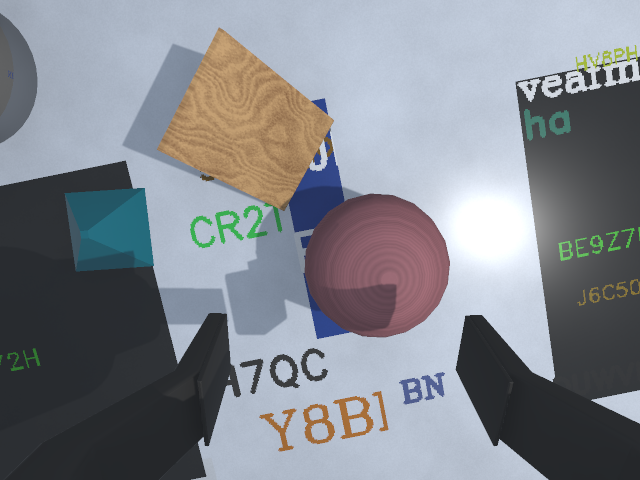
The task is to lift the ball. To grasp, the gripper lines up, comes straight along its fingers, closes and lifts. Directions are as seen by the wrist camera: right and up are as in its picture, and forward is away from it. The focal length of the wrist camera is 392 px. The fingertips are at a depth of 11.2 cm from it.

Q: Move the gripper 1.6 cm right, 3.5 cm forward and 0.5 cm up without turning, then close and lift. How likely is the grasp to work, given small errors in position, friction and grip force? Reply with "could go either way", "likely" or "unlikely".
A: unlikely
